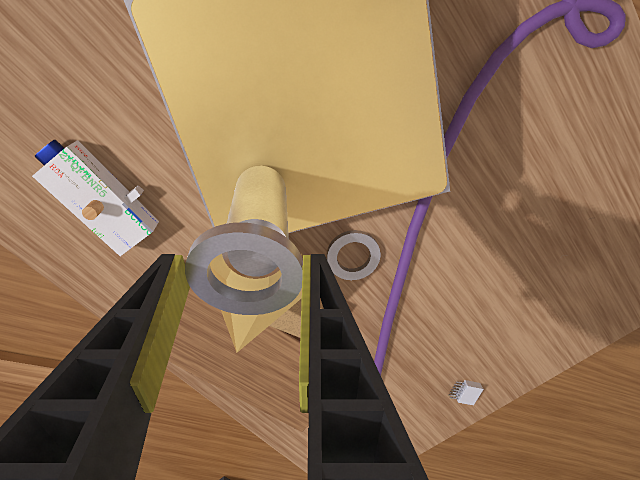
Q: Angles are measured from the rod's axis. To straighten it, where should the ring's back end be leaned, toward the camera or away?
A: It should be leaned toward the camera.

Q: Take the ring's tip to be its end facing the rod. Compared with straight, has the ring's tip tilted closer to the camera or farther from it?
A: Closer to the camera.

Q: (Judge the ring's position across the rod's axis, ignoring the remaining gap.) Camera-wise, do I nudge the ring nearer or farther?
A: nearer

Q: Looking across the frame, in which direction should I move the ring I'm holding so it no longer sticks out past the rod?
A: To the right.

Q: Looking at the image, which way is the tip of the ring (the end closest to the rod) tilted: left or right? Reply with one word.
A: right
